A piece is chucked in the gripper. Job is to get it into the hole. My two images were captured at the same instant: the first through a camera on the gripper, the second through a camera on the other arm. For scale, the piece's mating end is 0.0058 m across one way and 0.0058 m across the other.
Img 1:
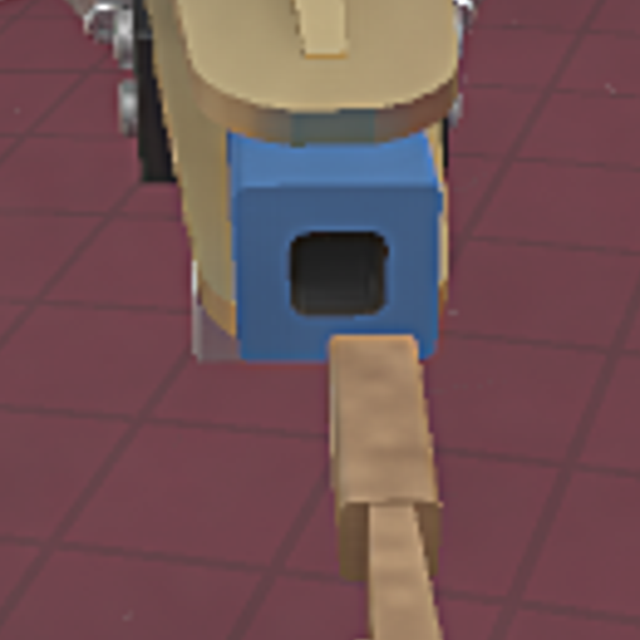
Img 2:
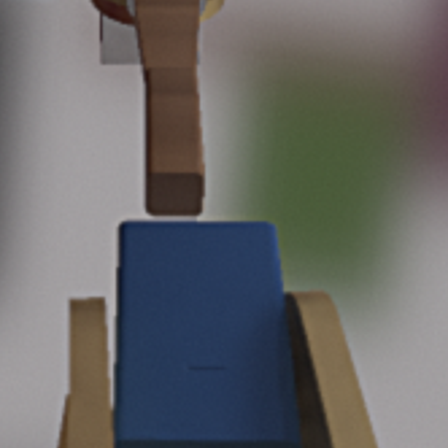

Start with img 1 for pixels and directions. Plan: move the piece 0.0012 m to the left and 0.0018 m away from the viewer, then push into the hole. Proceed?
No. That move goes the wrong way. Shift the piece 0.0012 m to the left and 0.0018 m toward the viewer. Then guide it straight in.

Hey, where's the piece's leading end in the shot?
(371, 369)

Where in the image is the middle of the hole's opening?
(338, 274)

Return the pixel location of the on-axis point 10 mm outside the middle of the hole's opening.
(349, 348)

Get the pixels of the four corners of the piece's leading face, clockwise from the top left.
(327, 332), (417, 331), (414, 406), (326, 407)

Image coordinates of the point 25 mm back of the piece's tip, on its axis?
(396, 605)

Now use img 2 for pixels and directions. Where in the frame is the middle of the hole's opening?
(194, 278)

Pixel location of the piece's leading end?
(175, 195)

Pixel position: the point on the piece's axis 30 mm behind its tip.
(168, 39)

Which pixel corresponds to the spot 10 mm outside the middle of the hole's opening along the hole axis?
(191, 207)

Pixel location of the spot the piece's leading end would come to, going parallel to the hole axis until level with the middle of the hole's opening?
(177, 266)

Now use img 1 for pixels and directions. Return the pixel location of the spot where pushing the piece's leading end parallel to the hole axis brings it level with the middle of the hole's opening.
(359, 294)

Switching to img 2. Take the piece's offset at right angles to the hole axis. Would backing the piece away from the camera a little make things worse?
No

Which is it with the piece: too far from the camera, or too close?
Too close to the camera, 1.5 mm.
